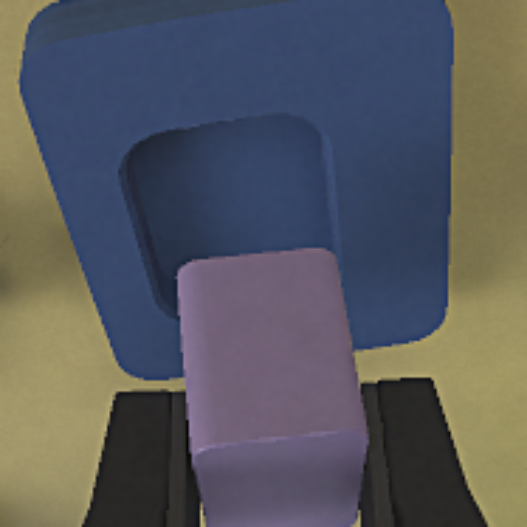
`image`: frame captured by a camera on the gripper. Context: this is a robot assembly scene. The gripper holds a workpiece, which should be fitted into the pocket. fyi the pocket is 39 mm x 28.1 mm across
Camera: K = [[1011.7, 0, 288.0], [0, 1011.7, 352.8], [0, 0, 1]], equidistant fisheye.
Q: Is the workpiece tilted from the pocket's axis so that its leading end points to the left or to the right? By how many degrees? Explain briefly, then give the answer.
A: Leading end at (259, 321)
20 mm back along its center line: (276, 453)
If it were straight, that would be at (275, 443)
The difference has a component of 0.3 px to the right
At about 8.02 px/mm, that's 0.3 / 8.02 = 0.0 mm
Its rear end leans asin(0.0 / 20) = 0° that way
So: 0 degrees

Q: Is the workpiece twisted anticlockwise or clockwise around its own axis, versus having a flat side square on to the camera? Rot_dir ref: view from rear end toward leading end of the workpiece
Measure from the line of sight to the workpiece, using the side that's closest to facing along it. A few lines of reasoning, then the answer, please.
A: Across its leading end, its midline runs from (185, 329) to (333, 313)
Square to the camera, that would run from (185, 330) to (333, 311)
So it's rolled about 2° clockwise
So: Clockwise

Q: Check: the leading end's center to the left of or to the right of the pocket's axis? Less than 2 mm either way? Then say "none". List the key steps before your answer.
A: Leading end at (259, 321), pocket at (237, 229)
Gap along the axis ≈ 18.2 mm
Pushed straight in, it lands at (247, 228)
Its miss has a component of 10.0 px to the right
Scale that way ≈ 6.78 px/mm
Offset = 10.0 / 6.78 = 1.5 mm
So: none

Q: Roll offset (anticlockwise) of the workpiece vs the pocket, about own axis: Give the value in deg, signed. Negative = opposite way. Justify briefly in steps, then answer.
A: Across its leading end, its midline runs from (185, 329) to (333, 313)
Matched to the pocket, that would run from (186, 332) to (333, 310)
So it's rolled about 4° clockwise
So: -4

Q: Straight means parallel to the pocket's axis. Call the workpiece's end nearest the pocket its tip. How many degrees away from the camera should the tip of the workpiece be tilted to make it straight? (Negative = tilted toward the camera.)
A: 7°

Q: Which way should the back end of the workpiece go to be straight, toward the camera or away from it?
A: Toward the camera, by 7°.
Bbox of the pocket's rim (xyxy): [115, 111, 339, 326]
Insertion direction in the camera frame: [-0.11, -0.78, 0.62]
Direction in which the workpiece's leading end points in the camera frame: [-0.12, -0.85, 0.51]
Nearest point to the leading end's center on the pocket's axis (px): (248, 322)
